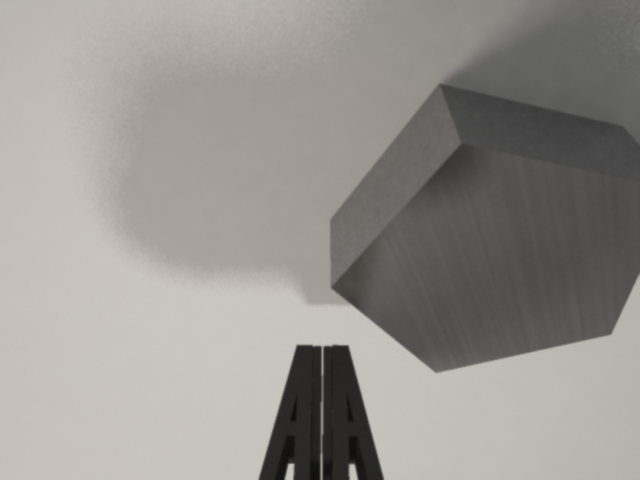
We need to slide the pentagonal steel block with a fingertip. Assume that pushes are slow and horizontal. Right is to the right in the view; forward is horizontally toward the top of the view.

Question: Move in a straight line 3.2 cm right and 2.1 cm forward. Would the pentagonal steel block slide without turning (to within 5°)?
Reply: No
